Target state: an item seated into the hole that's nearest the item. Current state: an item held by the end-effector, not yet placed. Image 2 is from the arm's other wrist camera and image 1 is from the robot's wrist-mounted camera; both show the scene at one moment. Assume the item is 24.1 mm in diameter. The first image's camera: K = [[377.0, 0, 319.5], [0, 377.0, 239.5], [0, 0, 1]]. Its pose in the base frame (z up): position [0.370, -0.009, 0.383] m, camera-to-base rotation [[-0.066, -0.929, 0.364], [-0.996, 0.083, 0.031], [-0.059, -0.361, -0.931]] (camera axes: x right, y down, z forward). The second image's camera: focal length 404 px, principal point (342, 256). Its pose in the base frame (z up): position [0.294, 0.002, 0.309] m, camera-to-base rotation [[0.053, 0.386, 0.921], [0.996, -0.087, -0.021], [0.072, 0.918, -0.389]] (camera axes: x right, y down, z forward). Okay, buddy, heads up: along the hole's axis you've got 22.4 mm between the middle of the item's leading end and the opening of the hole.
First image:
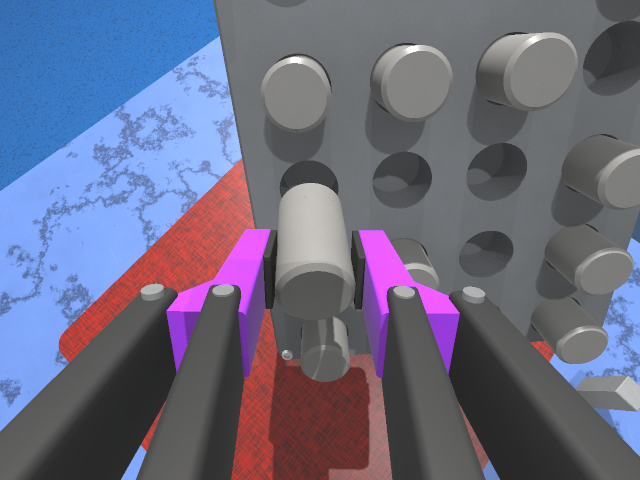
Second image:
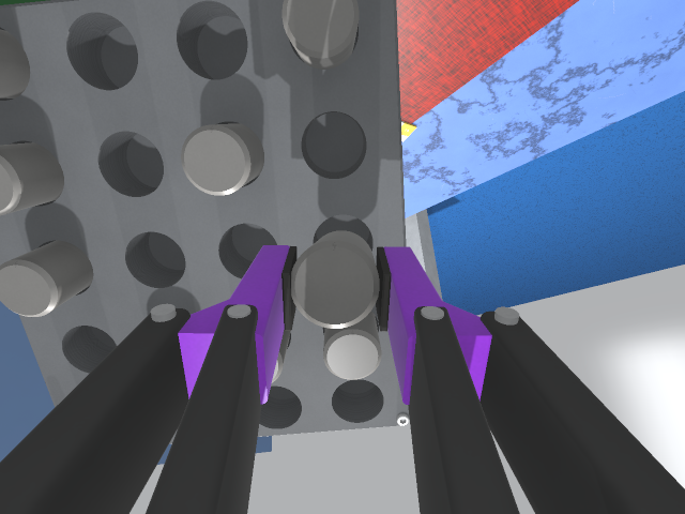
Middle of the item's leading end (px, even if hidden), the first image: (310, 207)
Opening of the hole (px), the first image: (309, 189)
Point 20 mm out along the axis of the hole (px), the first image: (308, 206)
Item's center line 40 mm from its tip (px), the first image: (314, 280)
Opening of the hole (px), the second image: (343, 244)
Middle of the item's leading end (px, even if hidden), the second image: (341, 262)
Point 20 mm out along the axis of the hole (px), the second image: (343, 259)
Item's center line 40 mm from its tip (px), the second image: (335, 281)
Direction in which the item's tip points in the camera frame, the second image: [0.04, -0.12, 0.99]
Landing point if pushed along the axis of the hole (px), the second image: (341, 244)
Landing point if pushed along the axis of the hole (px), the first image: (310, 188)
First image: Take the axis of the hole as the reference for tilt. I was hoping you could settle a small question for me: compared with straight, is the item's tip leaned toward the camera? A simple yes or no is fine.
Yes
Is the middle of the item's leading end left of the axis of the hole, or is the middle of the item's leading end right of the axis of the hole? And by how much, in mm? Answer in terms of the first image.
Right, 1 mm
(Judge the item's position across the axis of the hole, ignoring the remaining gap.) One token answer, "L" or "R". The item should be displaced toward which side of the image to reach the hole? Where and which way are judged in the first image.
L
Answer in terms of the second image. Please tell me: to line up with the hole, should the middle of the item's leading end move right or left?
Right
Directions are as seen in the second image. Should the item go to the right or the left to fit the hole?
It should go to the right.
